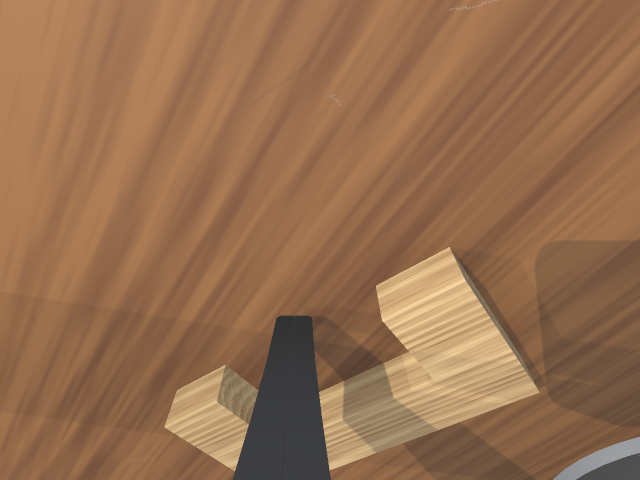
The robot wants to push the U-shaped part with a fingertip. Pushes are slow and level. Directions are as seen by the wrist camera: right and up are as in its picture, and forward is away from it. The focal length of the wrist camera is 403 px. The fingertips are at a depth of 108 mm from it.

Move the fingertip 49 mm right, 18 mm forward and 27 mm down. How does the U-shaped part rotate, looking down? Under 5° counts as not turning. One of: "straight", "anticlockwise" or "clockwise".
clockwise

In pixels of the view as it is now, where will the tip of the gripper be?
(457, 395)

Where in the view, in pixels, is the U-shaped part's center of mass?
(352, 399)

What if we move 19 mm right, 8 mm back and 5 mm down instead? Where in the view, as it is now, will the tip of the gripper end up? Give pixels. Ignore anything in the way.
(369, 346)

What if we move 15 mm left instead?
(240, 321)

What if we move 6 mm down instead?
(294, 344)
